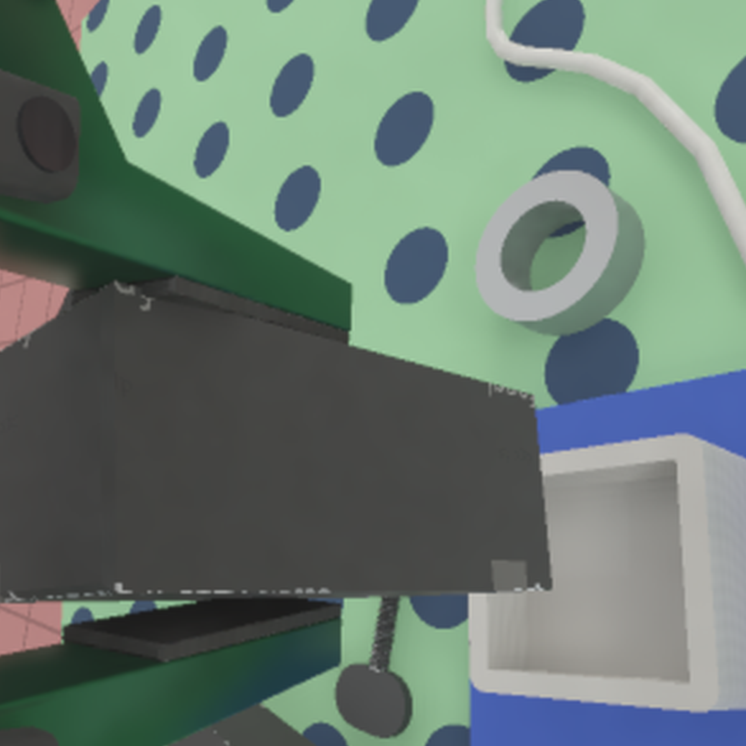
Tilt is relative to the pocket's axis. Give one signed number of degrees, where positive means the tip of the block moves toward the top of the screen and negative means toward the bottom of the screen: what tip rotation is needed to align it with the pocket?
-4
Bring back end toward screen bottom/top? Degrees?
Toward screen top, 4°
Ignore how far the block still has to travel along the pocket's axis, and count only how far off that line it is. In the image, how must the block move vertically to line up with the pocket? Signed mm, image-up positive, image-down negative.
-7.1 mm
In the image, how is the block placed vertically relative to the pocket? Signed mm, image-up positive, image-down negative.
+7.1 mm
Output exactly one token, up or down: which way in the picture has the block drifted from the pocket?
up
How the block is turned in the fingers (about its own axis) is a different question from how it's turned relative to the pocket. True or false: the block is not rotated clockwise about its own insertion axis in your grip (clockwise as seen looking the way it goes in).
True
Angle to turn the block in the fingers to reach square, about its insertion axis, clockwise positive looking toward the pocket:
+10°
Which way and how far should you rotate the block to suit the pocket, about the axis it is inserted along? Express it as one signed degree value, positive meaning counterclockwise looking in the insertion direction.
-2°
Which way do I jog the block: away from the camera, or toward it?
toward
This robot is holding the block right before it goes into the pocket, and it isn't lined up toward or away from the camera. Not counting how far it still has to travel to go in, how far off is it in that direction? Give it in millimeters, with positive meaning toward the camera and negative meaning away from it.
-2.5 mm
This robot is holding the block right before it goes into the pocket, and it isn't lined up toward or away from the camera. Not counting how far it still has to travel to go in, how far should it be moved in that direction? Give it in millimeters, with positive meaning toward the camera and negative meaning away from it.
+2.5 mm
